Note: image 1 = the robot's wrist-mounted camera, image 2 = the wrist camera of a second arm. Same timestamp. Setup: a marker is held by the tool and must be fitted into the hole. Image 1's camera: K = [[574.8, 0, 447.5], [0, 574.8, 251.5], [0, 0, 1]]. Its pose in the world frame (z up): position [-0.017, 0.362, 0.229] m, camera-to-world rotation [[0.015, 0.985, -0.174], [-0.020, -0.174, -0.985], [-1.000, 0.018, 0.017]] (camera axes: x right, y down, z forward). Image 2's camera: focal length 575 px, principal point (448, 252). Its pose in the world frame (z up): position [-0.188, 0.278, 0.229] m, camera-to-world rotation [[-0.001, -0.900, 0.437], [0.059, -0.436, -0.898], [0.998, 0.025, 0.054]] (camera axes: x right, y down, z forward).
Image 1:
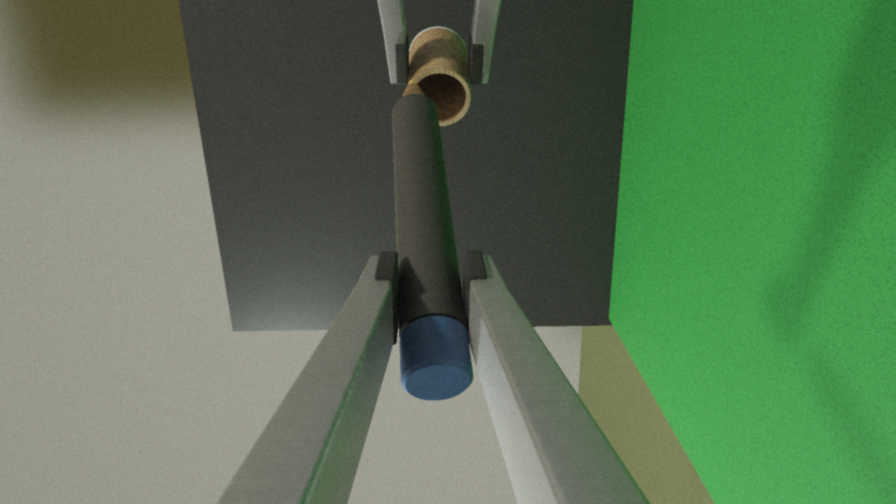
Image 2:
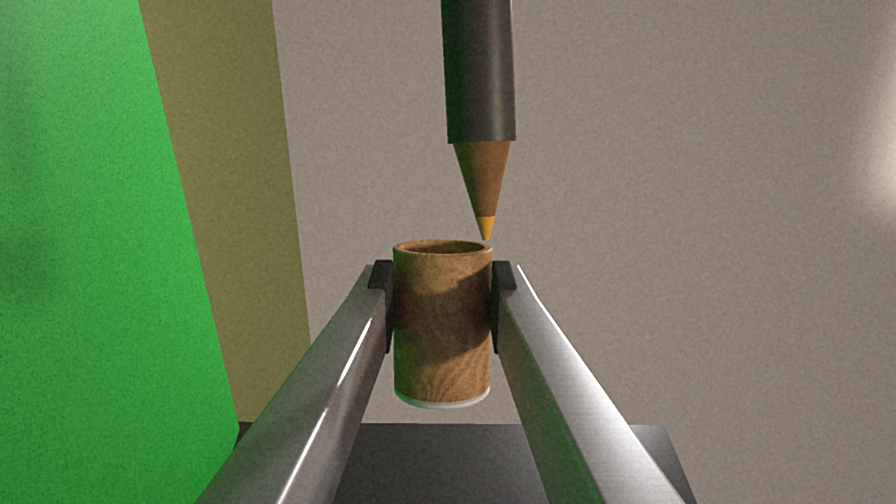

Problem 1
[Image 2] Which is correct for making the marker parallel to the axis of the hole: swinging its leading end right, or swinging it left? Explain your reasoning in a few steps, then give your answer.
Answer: Leading end at (485, 240)
50 mm back along its center line: (477, 30)
If it were straight, that would be at (490, 29)
The difference has a component of 12.7 px left
At about 4.26 px/mm, that's 12.7 / 4.26 = 3.0 mm
Its rear end leans asin(3.0 / 50) = 3° that way, so its leading end points right
Answer: Left
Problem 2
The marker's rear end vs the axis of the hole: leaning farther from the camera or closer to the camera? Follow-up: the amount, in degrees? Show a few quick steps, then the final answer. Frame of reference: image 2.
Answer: If it were straight, the marker would be seen about 81° from end-on
It's seen about 82° from end-on
Its rear end leans 82 - 81 = 1° farther from the camera, so its leading end points closer to the camera
Answer: 1 degree farther
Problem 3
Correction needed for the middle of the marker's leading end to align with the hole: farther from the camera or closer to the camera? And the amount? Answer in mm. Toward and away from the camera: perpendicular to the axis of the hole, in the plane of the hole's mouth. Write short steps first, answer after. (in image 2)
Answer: Image 2: leading end at (485, 240), hole at (442, 246)
Image 1: leading end at (412, 81), hole at (439, 98)
Let g be the gap along the axis, d the offset away from image 2's camera, and s the offset to the right in image 2
s ≈ 11.1 mm
In image 2 it looks 1.7 mm out along the axis: 0.99 g + 0.16 d - 0.01 s = 1.7
In image 1 it looks -7.0 mm out along the axis: 0.49 g + 0.87 d - 0.06 s = -7.0
Solving: g = 3.3 mm, d = -9.1 mm
Answer: 9.1 mm farther
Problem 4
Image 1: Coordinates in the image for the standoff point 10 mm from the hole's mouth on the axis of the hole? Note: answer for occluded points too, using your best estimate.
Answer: (439, 111)
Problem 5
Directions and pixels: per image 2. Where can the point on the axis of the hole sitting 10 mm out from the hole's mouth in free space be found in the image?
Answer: (442, 209)
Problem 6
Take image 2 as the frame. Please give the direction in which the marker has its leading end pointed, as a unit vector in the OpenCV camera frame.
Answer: [0.05, 0.99, 0.16]
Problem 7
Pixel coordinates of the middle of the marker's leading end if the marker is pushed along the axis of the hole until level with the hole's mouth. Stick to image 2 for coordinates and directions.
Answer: (485, 252)
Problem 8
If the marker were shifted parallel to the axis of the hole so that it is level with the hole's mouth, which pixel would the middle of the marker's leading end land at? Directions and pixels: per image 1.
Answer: (412, 77)
